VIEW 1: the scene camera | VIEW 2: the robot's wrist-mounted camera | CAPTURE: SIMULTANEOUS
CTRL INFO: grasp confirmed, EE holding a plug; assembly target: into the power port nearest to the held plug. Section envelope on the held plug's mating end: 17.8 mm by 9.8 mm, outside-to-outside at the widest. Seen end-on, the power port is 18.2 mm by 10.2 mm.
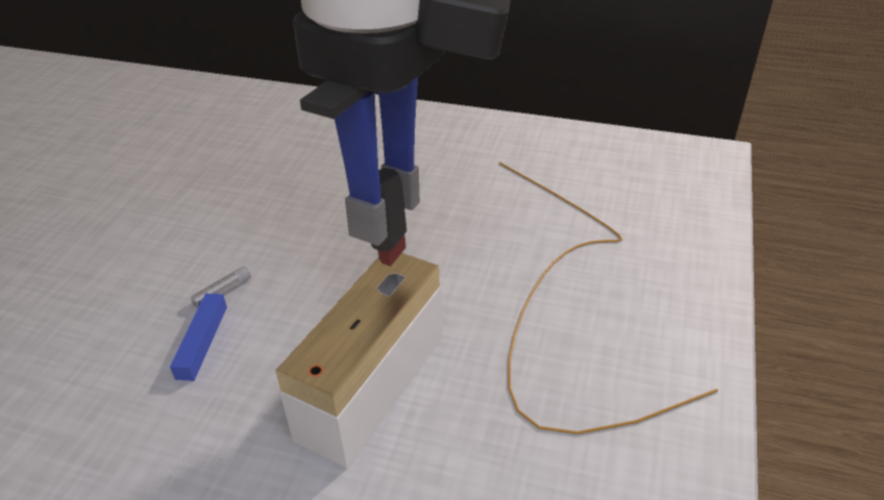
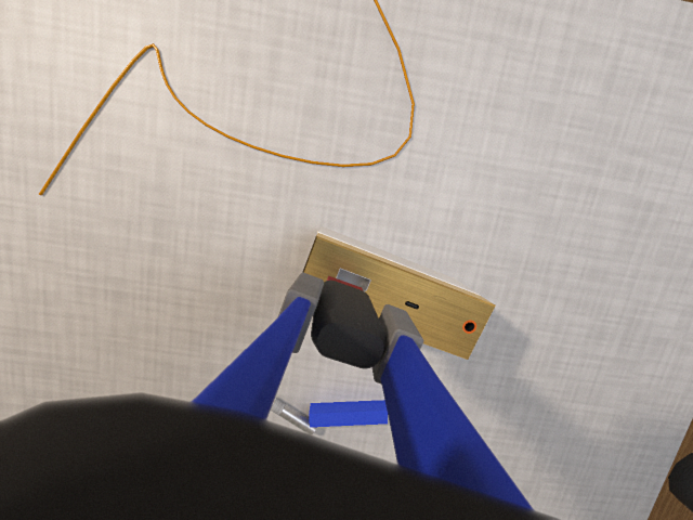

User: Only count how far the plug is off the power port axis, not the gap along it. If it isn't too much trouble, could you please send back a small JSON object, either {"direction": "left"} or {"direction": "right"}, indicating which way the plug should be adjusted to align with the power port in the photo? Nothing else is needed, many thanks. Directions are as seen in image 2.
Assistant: {"direction": "right"}

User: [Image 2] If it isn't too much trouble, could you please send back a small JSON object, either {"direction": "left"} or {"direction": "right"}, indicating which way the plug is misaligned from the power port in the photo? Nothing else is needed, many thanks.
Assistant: {"direction": "left"}

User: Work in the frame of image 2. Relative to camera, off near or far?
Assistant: Near

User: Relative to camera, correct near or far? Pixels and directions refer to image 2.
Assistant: Far

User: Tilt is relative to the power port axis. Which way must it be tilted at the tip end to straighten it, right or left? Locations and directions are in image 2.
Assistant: right

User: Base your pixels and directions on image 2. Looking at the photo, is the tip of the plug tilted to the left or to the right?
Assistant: To the left.
